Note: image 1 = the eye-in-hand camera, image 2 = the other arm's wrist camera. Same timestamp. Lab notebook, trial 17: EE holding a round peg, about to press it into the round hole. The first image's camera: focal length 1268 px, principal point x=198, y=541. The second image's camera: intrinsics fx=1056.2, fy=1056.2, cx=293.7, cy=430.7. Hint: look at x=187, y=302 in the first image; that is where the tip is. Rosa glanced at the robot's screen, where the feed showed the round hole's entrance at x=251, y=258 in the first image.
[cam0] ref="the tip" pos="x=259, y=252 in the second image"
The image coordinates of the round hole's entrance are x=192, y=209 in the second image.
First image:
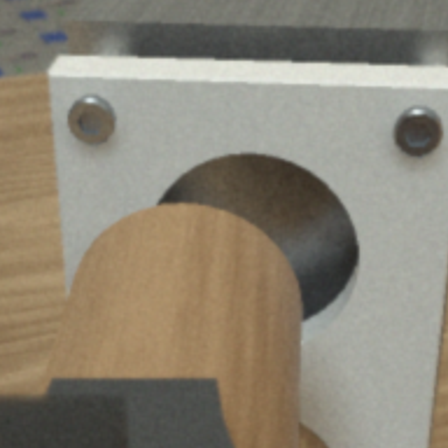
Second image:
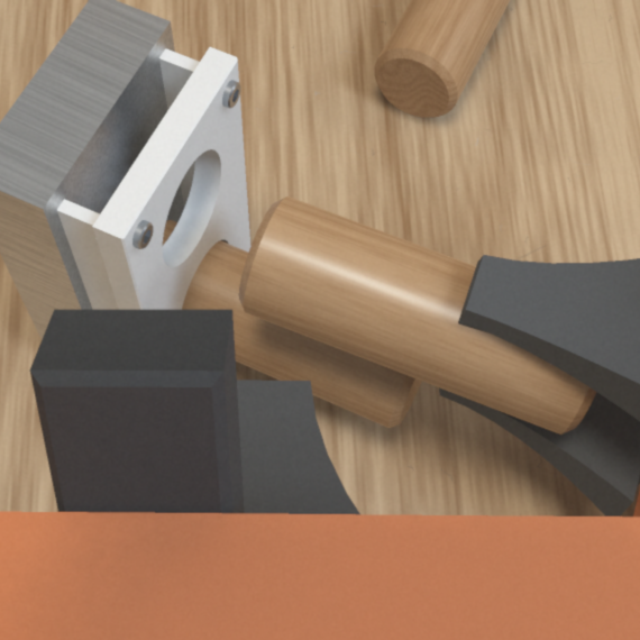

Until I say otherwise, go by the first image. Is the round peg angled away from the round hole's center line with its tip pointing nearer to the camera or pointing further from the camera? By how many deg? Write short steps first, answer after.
If it were straight, the round peg would be seen about 28° from end-on
It's seen about 31° from end-on
Its tail end leans 31 - 28 = 3° further from the camera, so its tip points nearer to the camera
So: 3° nearer

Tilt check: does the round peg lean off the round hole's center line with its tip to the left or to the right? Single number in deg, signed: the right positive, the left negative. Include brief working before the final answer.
Tip at x=187, y=302
10 mm back along its center line: x=180, y=347
If it were straight, that would be at x=174, y=342
The difference has a component of 7.1 px to the right
At about 8.83 px/mm, that's 7.1 / 8.83 = 0.8 mm
Its tail end leans asin(0.8 / 10) = 5° that way, so its tip points to the left
So: -5

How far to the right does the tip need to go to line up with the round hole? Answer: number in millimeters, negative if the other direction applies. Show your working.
Tip at x=187, y=302, round hole at x=251, y=258
Gap along the axis ≈ 20.0 mm
Pushed straight in, it lands at x=210, y=233
Its miss has a component of 45.9 px to the left
Scale that way ≈ 7.56 px/mm
Offset = 45.9 / 7.56 = 6.1 mm
So: 6.1

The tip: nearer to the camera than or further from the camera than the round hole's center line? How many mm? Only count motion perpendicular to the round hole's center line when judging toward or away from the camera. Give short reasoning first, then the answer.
The first image: tip at x=187, y=302, round hole at x=251, y=258
The second image: tip at x=259, y=252, round hole at x=192, y=209
Let g be the gap along the axis, d the offset away from the first image's camera, and s the offset to the right in the first image
s ≈ -6.1 mm
In the first image it looks 6.9 mm out along the axis: 0.43 g + 0.9 d + 0.04 s = 6.9
In the second image it looks 17.1 mm out along the axis: 0.94 g + 0.23 d + 0.23 s = 17.1
Solving: g = 20.1 mm, d = -1.7 mm
So: 1.7 mm nearer

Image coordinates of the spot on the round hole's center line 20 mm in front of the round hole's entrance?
x=232, y=329

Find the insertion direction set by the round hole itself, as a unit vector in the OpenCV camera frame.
[0.14, -0.60, 0.78]

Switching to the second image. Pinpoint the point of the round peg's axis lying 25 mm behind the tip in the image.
x=363, y=291

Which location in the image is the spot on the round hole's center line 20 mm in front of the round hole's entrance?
x=270, y=241

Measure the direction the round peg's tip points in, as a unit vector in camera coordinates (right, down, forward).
[-0.93, -0.37, 0.09]

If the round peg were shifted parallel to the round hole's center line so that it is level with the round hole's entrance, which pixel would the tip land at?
x=180, y=219

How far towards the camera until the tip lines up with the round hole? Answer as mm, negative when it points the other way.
-5.5

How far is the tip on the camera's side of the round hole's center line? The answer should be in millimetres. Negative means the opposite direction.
5.5
